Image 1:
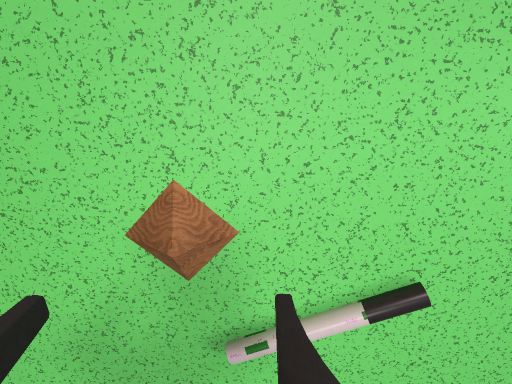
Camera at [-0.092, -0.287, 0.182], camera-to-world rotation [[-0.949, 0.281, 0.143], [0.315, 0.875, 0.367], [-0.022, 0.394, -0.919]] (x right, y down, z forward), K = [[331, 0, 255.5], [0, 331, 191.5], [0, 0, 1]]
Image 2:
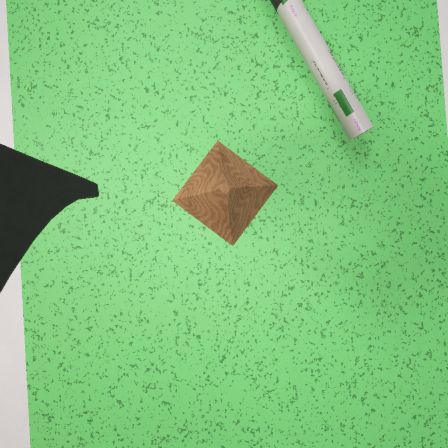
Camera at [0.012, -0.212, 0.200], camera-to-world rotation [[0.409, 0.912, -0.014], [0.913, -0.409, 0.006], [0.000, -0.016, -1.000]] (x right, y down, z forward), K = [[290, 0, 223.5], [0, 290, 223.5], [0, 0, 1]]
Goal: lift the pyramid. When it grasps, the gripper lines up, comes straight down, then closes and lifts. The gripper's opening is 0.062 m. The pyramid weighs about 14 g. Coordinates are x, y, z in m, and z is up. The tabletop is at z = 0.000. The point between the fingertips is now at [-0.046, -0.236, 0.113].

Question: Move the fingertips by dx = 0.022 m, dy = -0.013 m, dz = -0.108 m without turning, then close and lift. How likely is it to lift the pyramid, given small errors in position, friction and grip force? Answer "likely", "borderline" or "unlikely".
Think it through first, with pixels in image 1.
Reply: Open fingertips: [116, 163] and [225, 161]
Their height above the table: 0.005 m
Way in: clear.
Between the pads: nothing. They close 0.017 m to the side of it.
Answer: unlikely
